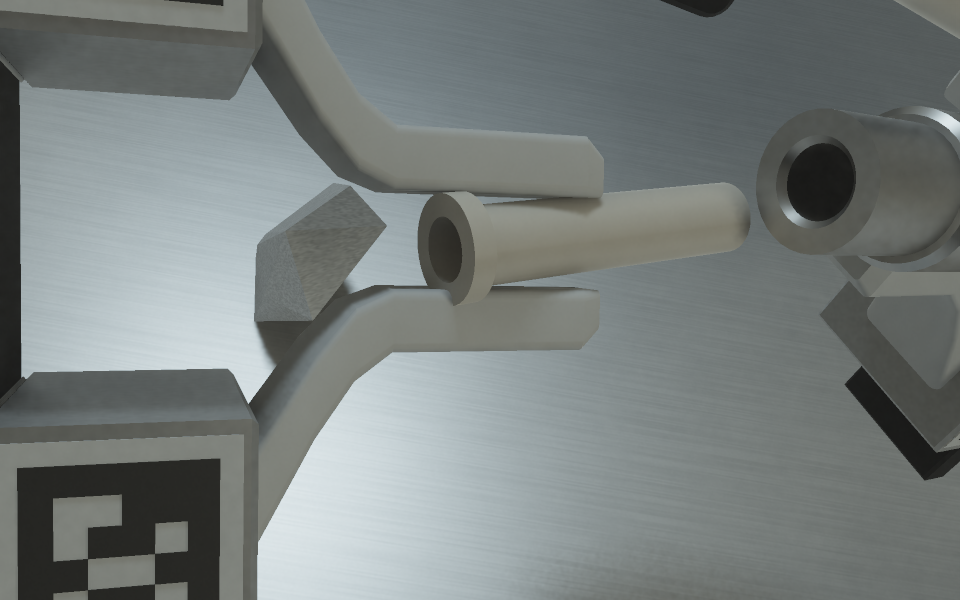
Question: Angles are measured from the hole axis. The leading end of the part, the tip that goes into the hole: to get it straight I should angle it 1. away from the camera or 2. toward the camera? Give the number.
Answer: 1

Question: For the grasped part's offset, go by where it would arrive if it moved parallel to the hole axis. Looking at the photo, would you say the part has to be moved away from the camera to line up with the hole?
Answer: No

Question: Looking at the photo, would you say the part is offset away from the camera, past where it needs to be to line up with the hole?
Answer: Yes

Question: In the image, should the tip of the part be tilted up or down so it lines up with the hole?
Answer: down

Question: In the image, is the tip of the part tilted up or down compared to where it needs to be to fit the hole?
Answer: up

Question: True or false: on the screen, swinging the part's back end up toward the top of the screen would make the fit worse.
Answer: False

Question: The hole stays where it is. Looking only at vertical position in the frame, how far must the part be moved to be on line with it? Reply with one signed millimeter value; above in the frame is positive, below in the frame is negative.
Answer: +3.7 mm

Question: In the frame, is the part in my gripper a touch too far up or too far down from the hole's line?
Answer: down
